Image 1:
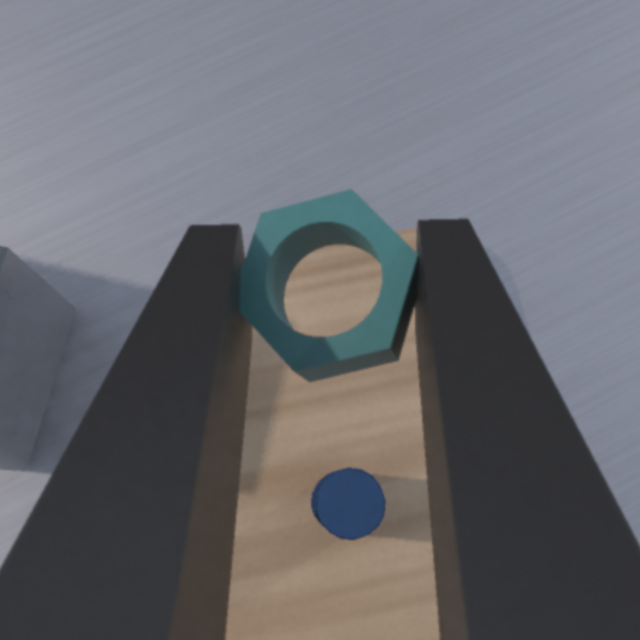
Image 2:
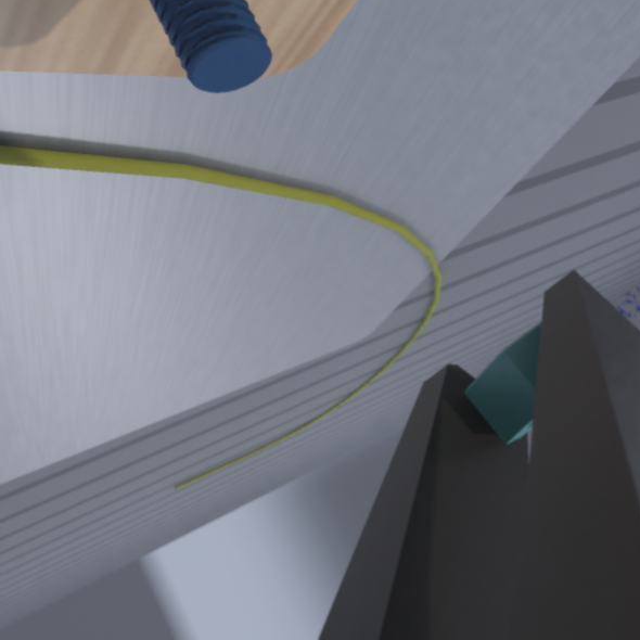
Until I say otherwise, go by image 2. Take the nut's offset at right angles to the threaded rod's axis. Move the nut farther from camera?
No

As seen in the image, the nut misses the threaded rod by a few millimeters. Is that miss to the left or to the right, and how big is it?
To the right, 11.7 mm

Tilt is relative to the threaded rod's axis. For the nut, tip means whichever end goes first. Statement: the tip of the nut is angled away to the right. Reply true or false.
false

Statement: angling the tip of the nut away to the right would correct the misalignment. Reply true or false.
true

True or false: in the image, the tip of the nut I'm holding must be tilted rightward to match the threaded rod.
True

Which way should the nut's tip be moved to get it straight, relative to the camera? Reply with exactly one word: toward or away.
toward
